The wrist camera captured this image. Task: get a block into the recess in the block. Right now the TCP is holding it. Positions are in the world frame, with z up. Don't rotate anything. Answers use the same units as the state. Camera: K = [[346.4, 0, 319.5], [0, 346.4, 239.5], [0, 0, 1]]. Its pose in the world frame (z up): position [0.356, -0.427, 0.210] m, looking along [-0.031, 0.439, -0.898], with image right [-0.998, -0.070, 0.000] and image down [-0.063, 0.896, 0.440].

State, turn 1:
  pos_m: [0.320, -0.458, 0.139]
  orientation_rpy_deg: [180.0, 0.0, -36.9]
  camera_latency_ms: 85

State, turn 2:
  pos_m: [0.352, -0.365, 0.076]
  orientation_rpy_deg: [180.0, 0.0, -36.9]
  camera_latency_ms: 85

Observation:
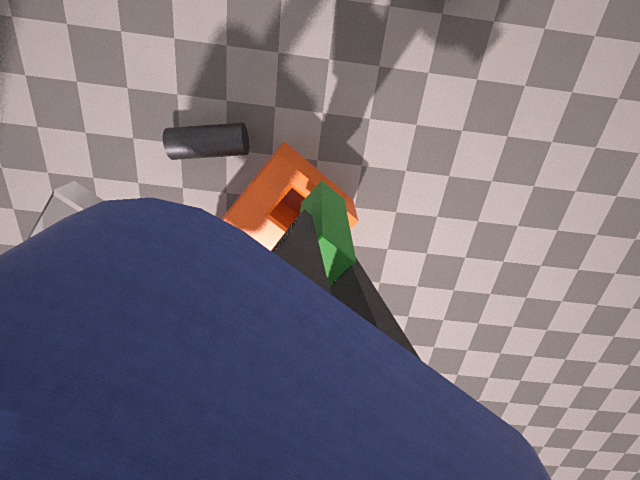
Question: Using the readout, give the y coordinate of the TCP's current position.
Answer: -0.365 m
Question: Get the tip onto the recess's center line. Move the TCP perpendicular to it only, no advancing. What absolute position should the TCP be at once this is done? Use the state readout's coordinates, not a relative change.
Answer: [0.367, -0.354, 0.076]
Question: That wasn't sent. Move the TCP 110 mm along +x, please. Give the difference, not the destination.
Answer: [0.110, 0.000, 0.000]
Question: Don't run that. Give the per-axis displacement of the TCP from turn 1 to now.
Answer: [0.032, 0.093, -0.063]
